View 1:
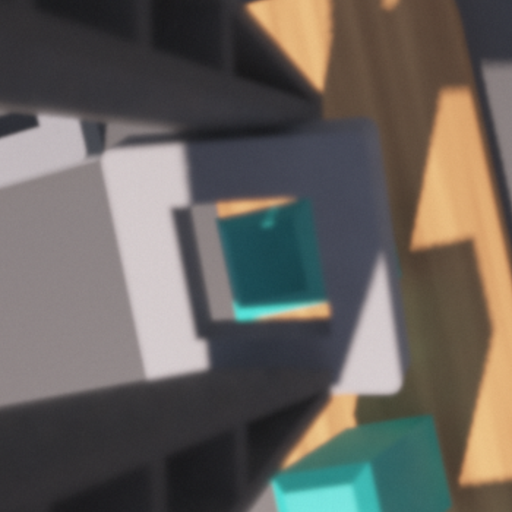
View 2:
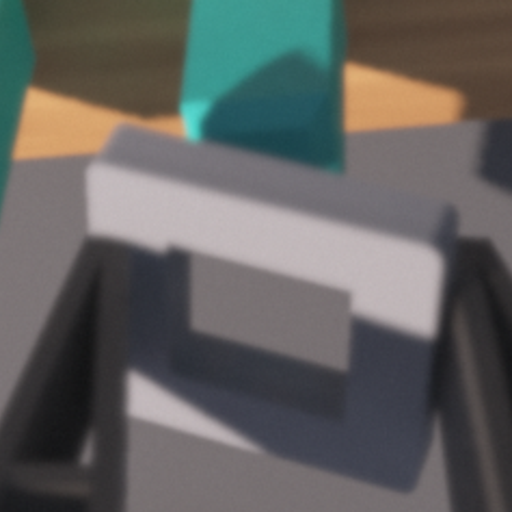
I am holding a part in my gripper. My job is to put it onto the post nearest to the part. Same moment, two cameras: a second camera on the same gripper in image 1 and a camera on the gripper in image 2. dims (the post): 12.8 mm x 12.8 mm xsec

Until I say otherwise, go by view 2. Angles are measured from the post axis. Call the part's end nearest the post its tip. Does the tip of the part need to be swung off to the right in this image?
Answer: No.
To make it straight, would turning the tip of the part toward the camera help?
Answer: No
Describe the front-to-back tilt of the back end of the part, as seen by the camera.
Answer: Leaning away from the camera
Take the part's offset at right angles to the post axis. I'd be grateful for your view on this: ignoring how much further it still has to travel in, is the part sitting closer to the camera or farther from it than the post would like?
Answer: farther
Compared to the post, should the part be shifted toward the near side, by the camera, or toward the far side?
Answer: Toward the near side, 4.3 mm.
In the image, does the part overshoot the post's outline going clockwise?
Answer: Yes.
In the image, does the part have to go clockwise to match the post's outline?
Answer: No.
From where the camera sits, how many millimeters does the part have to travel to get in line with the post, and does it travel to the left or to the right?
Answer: 1.8 mm, to the left
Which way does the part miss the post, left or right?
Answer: right
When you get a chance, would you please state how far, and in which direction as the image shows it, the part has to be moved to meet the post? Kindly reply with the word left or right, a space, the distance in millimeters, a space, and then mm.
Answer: left 1.8 mm
